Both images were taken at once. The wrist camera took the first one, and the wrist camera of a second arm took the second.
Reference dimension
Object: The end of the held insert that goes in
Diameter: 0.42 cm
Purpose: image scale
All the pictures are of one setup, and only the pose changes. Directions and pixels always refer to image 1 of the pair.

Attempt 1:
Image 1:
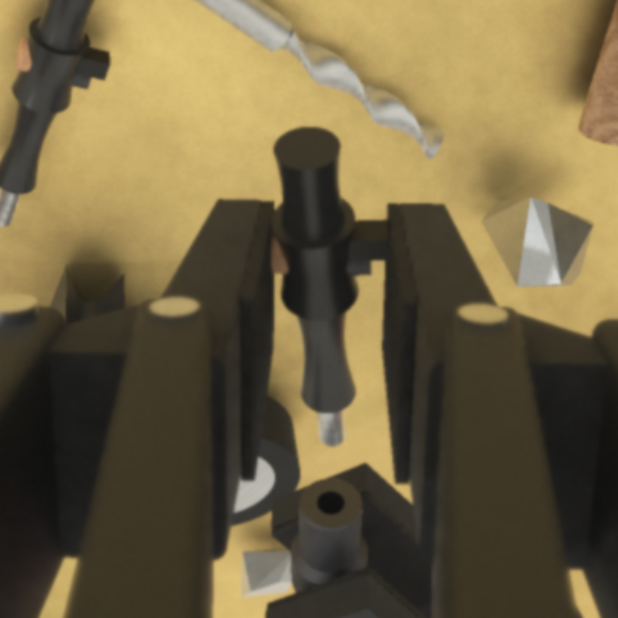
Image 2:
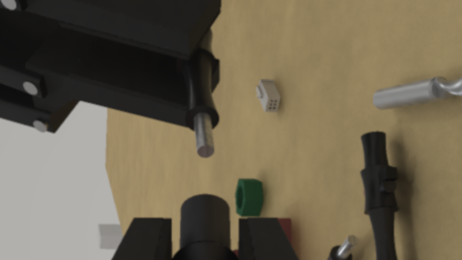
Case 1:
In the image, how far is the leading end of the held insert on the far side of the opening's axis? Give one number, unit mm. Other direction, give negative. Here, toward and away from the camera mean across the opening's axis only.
0.1
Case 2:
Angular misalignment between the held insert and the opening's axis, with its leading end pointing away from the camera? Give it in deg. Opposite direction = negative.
4
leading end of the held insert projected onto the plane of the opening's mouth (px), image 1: (330, 502)

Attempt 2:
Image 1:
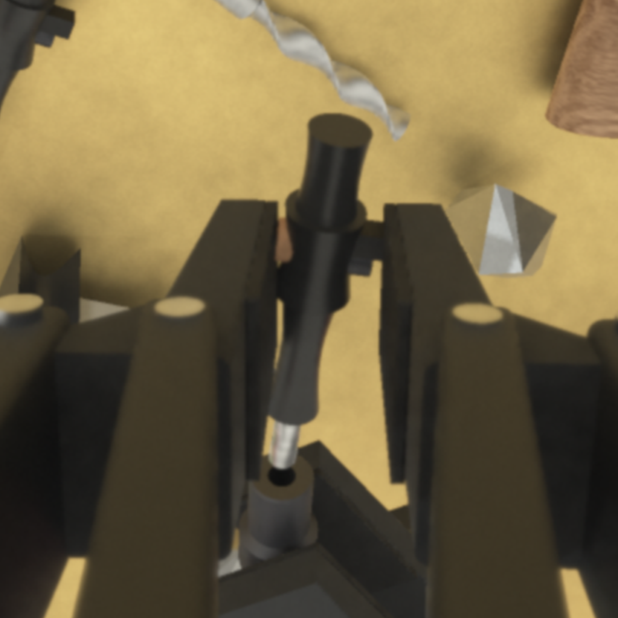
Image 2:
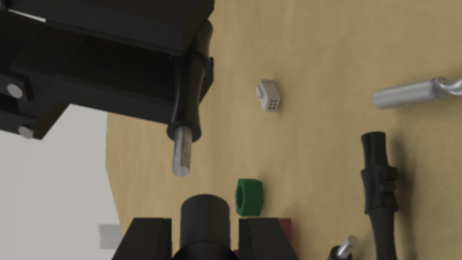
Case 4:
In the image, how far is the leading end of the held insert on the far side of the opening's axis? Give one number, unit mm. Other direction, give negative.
-5.7
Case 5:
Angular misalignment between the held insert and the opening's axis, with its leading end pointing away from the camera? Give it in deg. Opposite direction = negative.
-3
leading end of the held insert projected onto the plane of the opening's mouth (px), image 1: (279, 503)

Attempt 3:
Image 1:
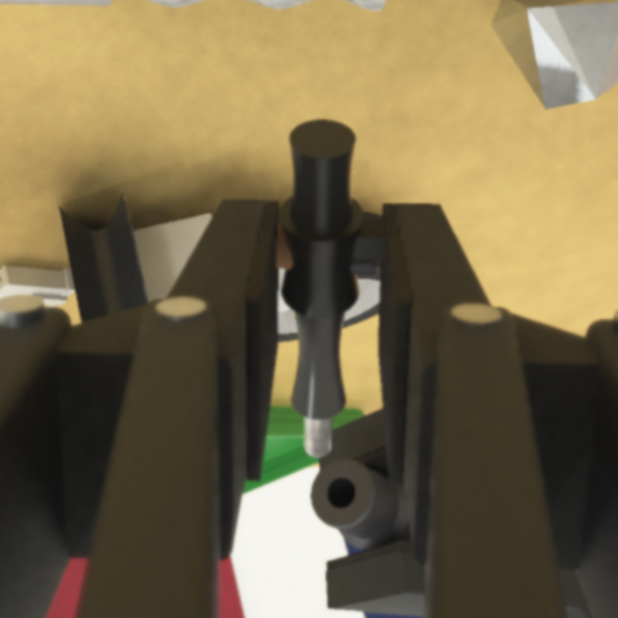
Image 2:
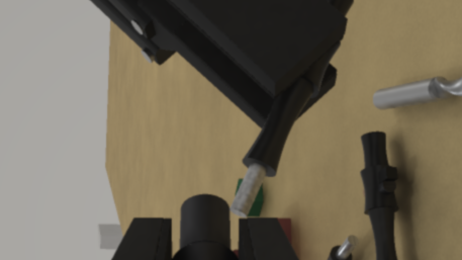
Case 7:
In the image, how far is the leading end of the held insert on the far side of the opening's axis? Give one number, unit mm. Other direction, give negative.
6.5
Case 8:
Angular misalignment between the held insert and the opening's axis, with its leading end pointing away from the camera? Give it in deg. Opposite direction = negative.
6
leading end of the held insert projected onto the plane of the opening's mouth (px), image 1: (320, 448)

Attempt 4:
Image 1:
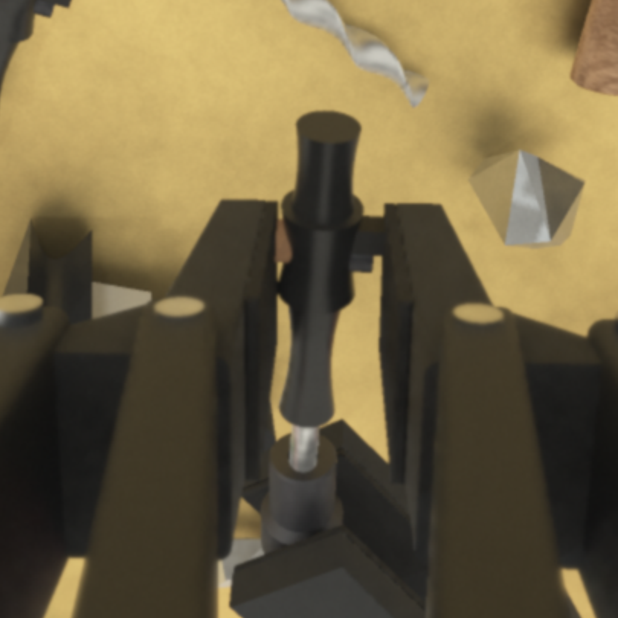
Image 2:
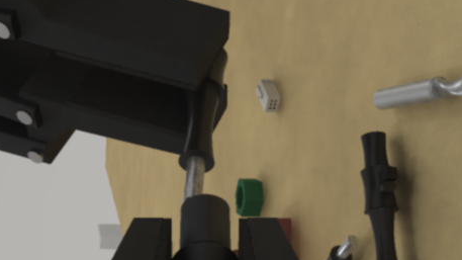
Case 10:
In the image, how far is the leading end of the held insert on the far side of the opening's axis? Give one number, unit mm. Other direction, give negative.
-2.9
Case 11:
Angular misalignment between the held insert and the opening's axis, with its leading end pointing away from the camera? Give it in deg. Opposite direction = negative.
-4
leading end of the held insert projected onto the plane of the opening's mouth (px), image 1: (302, 469)
